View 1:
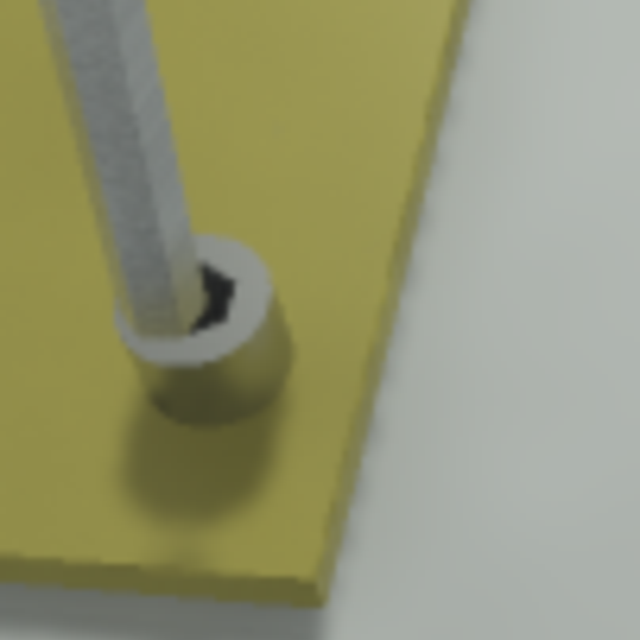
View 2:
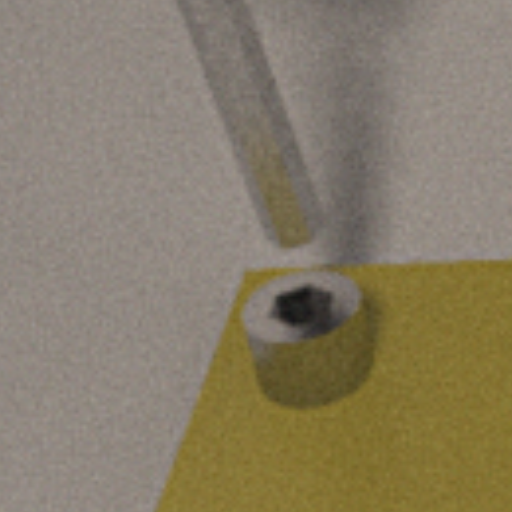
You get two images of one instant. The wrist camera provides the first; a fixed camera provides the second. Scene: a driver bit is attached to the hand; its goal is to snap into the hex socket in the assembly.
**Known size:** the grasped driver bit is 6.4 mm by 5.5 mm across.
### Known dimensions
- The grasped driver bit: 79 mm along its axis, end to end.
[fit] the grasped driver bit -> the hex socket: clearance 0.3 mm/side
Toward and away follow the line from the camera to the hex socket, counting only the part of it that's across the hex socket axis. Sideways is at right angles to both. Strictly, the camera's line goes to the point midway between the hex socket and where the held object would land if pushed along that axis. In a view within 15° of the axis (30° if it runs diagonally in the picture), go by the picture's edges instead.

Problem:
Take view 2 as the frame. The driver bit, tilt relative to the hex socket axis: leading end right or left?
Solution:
Right

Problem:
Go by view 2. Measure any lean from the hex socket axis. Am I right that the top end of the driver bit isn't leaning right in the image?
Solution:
Yes

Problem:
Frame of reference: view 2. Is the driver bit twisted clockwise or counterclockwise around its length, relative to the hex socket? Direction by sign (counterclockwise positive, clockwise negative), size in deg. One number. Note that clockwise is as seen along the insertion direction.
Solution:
-16.6

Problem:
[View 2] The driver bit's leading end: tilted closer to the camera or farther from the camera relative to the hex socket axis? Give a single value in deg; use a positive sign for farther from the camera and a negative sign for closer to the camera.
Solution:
-5.0

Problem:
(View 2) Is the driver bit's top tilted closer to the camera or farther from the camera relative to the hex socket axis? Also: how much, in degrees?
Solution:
5.0 degrees farther

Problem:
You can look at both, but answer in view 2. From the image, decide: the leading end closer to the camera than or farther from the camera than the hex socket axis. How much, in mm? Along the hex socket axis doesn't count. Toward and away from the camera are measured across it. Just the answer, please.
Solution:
5 mm farther
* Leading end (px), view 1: (163, 309)
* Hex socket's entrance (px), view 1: (192, 299)
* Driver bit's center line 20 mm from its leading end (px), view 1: (127, 154)
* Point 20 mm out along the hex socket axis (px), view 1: (125, 135)
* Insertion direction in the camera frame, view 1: [0.08, 0.59, 0.80]
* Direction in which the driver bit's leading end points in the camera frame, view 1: [-0.05, 0.54, 0.84]
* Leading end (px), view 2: (298, 235)
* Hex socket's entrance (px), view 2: (301, 305)
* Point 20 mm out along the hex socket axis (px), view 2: (264, 144)
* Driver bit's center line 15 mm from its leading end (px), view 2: (252, 112)
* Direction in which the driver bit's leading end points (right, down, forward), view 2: [0.22, 0.86, 0.46]
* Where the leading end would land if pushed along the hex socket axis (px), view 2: (307, 277)
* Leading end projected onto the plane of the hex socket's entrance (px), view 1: (181, 351)
